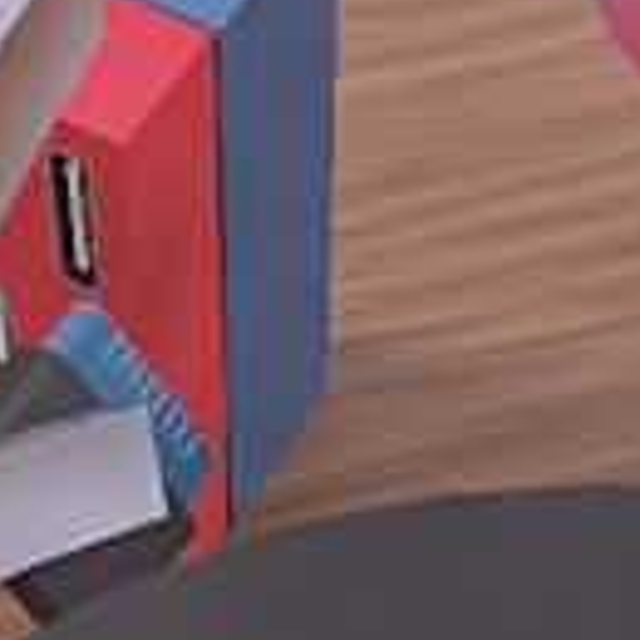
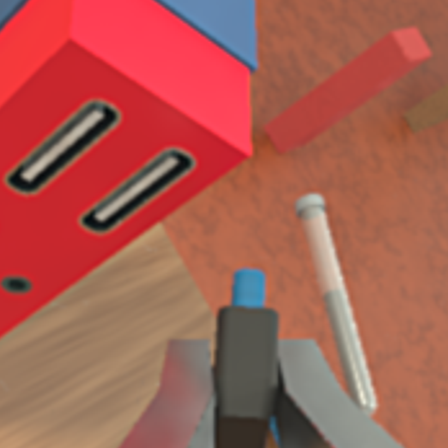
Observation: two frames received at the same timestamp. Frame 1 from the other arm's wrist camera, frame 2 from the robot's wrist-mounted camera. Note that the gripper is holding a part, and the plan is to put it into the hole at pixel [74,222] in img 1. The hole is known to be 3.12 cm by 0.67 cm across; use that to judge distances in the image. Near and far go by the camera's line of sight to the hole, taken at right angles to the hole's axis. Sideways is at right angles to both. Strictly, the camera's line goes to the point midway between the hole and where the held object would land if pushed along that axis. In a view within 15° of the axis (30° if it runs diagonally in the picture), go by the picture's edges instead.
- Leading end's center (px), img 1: (149, 382)
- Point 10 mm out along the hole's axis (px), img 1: (36, 270)
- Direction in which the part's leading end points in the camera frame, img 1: [0.56, -0.58, 0.59]
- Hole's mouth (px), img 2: (135, 193)
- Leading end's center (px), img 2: (245, 313)
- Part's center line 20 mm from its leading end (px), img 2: (241, 396)
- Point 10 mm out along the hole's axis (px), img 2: (133, 230)
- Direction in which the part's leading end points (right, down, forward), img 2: [0.08, -0.83, 0.55]
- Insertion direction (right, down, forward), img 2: [0.02, -0.84, 0.55]
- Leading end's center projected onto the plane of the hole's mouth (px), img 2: (242, 236)
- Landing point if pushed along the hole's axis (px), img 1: (225, 276)

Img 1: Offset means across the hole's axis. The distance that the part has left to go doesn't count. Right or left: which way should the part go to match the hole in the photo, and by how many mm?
Left, 22 mm

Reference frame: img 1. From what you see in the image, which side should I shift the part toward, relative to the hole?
The left

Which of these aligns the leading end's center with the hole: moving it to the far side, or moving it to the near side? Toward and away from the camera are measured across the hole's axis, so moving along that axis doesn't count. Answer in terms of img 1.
Far side

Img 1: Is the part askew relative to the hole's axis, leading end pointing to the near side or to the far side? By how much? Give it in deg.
3 degrees to the near side

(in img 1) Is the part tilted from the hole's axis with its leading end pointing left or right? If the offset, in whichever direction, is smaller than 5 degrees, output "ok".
ok

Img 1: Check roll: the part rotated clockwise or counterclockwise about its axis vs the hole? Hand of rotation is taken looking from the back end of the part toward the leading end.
Counterclockwise

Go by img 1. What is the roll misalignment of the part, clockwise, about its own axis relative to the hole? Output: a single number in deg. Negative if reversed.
-41
